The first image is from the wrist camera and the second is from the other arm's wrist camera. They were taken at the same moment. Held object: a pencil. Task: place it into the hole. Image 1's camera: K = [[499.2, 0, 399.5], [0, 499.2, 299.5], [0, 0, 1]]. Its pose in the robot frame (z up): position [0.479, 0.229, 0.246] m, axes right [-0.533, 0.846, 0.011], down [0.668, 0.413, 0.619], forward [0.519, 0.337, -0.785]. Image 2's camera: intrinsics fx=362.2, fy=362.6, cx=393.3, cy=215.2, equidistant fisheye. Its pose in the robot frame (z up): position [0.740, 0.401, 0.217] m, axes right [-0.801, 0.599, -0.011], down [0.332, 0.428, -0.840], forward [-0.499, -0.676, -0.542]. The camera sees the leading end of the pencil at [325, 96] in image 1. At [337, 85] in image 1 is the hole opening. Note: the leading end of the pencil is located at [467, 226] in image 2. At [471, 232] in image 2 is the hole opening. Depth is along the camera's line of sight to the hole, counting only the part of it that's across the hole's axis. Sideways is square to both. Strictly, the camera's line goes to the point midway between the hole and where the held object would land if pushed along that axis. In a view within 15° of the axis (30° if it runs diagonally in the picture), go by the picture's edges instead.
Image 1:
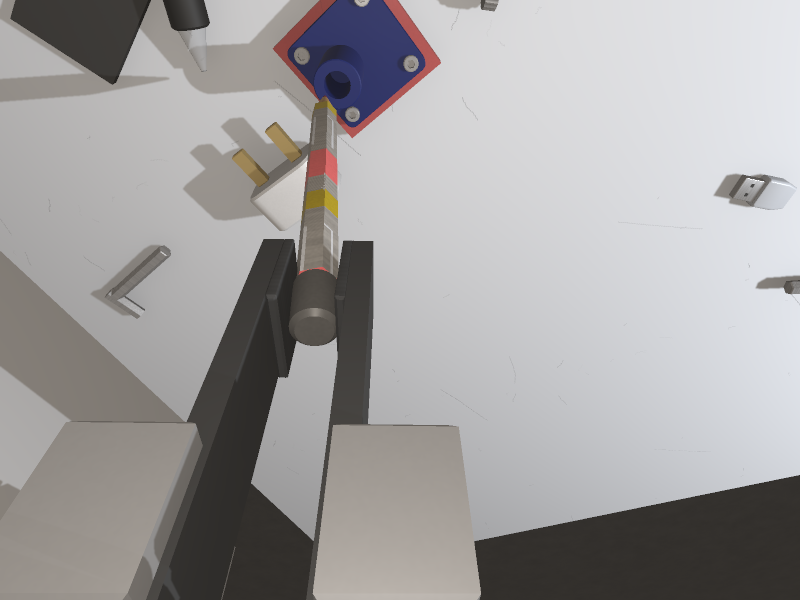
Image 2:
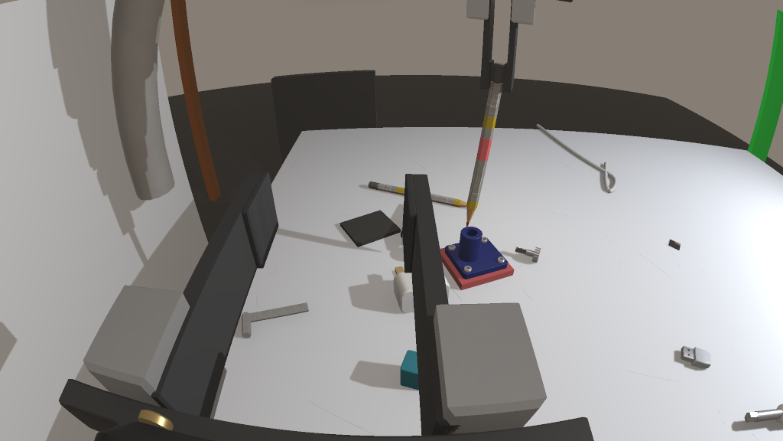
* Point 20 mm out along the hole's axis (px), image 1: [332, 100]
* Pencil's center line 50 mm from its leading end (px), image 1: [322, 144]
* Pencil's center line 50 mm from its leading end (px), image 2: [478, 174]
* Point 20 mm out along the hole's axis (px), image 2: [474, 212]
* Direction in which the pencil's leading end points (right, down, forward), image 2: [-0.07, 0.82, 0.57]
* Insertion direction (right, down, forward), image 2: [0.01, 0.84, 0.54]
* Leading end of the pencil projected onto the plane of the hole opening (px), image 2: [466, 232]
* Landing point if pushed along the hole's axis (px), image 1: [326, 91]
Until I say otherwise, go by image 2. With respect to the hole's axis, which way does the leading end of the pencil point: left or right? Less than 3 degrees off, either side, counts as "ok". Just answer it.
Left
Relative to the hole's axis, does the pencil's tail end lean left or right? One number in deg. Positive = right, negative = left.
+5
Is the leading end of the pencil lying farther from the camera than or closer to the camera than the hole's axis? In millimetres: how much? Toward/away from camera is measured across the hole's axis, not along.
Closer, 1.8 mm
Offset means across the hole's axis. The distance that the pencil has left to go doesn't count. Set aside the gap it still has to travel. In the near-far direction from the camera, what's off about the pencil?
It's too near the camera.
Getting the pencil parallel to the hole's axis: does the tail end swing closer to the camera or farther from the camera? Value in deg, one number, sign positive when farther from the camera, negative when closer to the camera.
+1
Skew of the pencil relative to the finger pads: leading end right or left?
Left
